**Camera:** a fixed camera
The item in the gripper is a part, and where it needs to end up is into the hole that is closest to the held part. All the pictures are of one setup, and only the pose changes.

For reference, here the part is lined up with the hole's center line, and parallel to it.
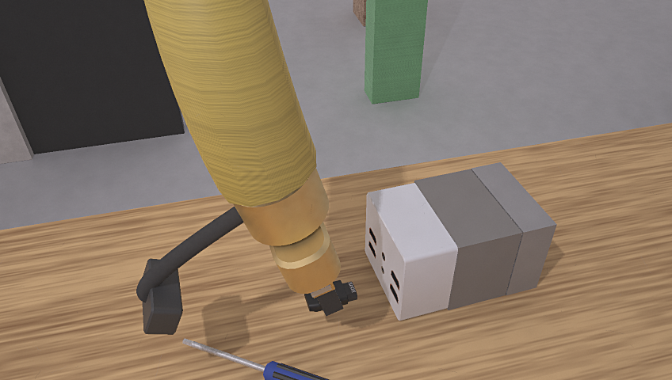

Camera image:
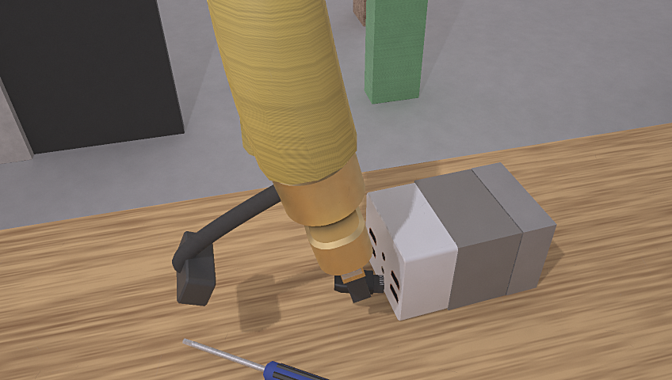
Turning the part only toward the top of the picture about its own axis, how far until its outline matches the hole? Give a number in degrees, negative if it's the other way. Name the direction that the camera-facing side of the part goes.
-1.8
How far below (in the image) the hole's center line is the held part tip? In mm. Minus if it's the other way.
1
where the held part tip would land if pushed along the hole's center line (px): [397, 279]

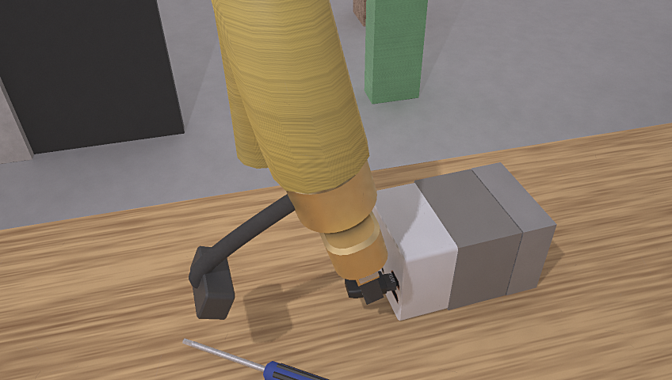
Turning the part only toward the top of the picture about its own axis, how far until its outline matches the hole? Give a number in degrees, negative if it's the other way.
-6.7
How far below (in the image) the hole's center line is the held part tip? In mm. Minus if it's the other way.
1
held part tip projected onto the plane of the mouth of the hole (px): [394, 280]

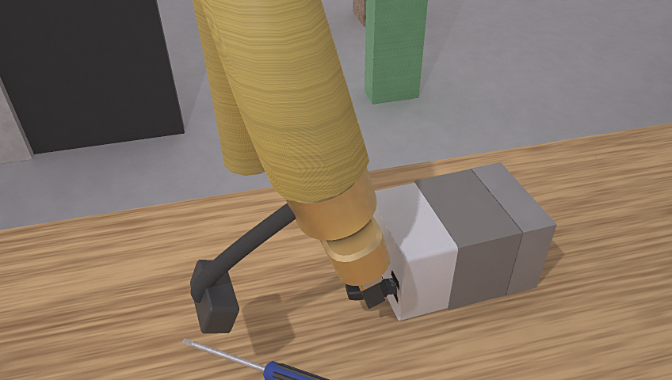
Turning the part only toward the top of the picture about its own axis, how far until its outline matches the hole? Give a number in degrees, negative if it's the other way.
-15.9
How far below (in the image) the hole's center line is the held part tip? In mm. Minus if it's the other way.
5
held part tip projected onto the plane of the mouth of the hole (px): [396, 284]

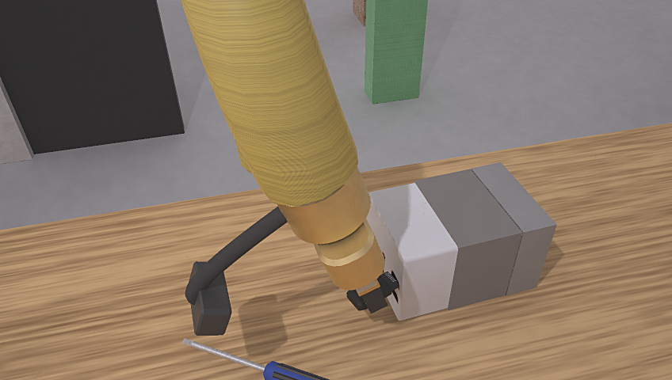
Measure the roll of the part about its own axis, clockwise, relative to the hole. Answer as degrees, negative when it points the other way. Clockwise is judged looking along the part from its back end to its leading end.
1.6
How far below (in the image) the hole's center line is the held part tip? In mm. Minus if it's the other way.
-1
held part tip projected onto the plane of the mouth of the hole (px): [395, 277]
